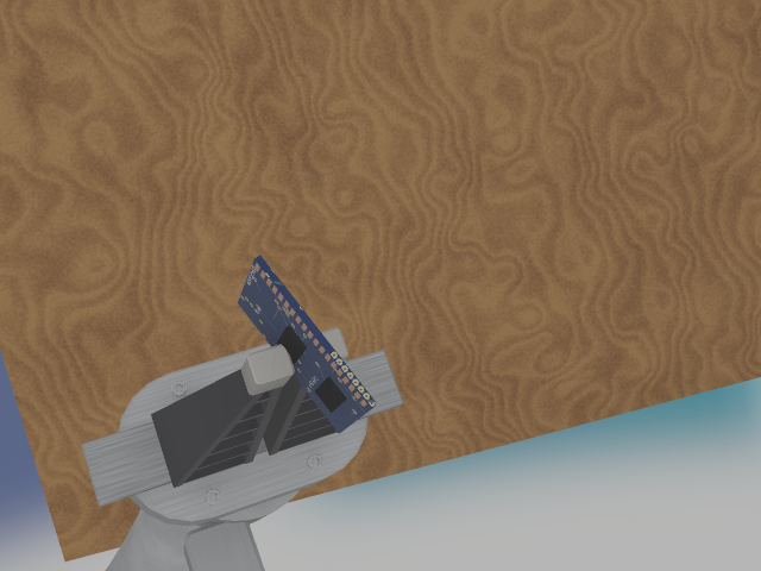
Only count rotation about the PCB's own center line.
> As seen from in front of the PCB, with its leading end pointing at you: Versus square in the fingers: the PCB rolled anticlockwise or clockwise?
Anticlockwise
